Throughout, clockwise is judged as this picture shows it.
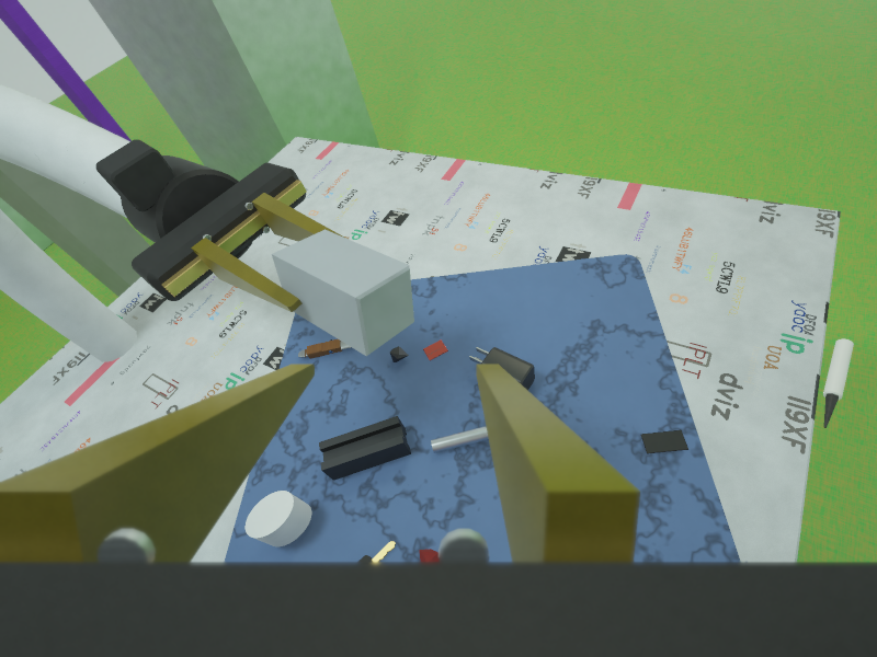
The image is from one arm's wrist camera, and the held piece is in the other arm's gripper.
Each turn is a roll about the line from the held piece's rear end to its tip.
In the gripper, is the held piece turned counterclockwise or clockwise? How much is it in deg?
17 deg clockwise

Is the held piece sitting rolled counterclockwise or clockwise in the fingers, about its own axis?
Clockwise

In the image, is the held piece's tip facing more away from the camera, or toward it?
Toward
